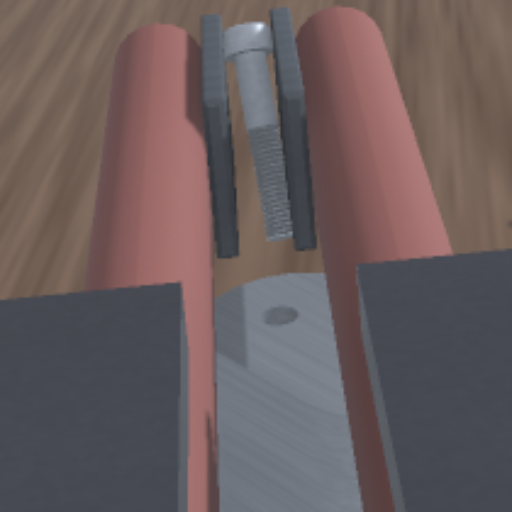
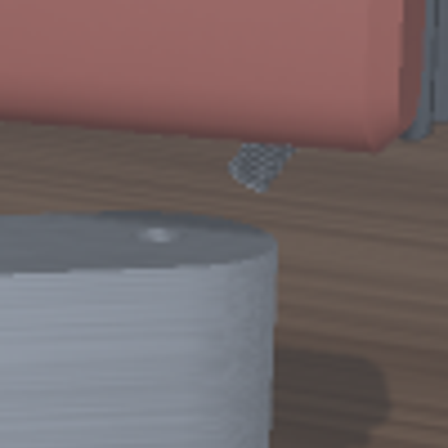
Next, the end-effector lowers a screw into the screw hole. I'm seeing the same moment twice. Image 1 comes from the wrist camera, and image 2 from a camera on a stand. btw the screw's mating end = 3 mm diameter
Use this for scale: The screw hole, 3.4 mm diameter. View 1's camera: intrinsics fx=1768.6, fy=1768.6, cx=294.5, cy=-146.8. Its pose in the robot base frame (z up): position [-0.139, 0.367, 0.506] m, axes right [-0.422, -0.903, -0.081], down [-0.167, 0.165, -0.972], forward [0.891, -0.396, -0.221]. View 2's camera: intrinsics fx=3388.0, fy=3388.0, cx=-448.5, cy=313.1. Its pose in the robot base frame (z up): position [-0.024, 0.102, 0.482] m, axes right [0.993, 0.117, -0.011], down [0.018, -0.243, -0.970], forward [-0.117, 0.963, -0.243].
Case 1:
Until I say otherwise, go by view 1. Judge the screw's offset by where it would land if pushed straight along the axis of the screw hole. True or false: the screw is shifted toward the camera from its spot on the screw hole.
False
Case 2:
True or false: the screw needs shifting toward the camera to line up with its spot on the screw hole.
True
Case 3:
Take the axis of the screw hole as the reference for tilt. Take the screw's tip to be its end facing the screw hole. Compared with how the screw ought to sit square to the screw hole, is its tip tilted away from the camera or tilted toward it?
Toward it
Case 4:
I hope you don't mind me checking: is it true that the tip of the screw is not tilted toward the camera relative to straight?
No
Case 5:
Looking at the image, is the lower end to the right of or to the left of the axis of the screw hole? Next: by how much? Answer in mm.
Right, 1 mm
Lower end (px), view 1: (283,238)
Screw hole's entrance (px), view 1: (279,315)
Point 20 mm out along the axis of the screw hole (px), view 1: (259,94)
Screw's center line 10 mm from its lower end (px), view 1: (262,126)
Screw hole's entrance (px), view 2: (158,235)
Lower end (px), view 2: (245,179)
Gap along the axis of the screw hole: 4 mm
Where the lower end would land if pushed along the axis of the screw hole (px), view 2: (243,247)
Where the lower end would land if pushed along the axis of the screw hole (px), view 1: (287,283)
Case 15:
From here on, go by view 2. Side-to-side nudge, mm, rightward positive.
-5 mm
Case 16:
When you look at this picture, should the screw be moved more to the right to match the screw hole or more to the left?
left
